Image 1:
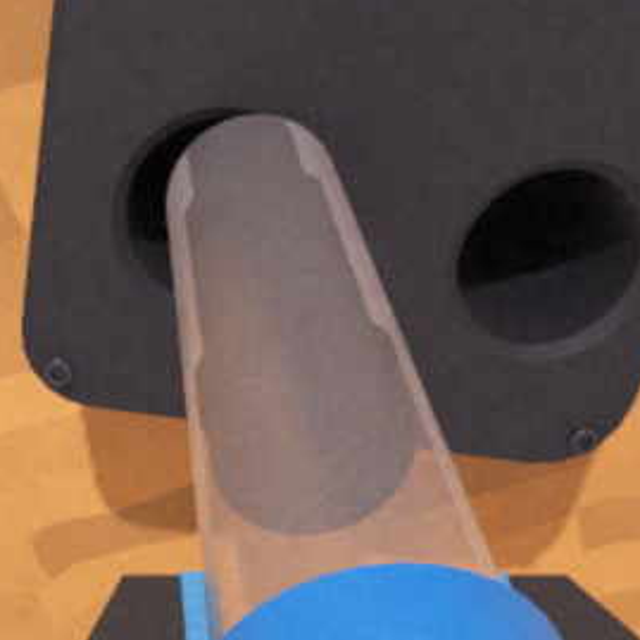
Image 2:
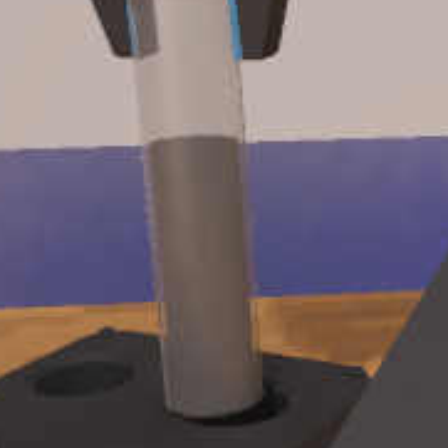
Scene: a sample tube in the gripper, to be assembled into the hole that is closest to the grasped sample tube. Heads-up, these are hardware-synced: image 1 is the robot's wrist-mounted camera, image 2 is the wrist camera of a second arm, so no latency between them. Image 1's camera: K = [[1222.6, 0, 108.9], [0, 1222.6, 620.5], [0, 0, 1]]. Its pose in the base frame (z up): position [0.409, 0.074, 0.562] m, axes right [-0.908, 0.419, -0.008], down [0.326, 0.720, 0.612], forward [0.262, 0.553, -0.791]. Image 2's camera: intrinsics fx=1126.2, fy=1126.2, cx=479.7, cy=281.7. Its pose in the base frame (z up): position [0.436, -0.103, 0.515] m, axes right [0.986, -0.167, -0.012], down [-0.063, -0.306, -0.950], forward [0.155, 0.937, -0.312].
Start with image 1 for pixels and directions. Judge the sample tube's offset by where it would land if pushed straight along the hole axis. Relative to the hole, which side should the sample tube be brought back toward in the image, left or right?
Left

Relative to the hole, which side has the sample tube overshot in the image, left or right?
Right

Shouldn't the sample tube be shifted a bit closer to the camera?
No

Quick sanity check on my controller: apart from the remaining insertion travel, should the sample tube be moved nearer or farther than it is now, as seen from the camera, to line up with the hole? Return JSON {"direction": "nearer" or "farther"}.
{"direction": "farther"}

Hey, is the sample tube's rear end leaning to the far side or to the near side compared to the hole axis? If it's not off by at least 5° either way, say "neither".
neither

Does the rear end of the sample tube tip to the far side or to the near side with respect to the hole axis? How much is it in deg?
Far side, 2°

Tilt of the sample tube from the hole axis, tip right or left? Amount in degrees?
0°

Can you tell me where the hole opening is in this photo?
[218, 219]

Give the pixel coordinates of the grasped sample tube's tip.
[251, 199]

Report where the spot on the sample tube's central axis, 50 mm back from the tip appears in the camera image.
[303, 414]

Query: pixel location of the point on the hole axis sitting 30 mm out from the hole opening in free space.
[236, 322]

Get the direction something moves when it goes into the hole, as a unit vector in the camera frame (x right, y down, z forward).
[0.01, -0.61, 0.79]

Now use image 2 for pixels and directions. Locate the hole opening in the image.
[236, 400]

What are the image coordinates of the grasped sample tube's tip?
[215, 401]

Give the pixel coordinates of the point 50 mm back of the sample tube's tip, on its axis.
[196, 171]

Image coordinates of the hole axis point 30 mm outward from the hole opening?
[225, 268]

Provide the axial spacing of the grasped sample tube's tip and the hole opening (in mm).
0.5 mm

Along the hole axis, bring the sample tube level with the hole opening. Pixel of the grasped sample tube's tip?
[215, 404]

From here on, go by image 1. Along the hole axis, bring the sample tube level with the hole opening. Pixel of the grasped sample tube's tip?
[251, 198]

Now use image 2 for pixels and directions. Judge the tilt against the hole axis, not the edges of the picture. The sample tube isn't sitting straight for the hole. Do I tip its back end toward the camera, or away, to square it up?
Toward

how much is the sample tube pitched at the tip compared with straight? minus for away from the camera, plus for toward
+2°
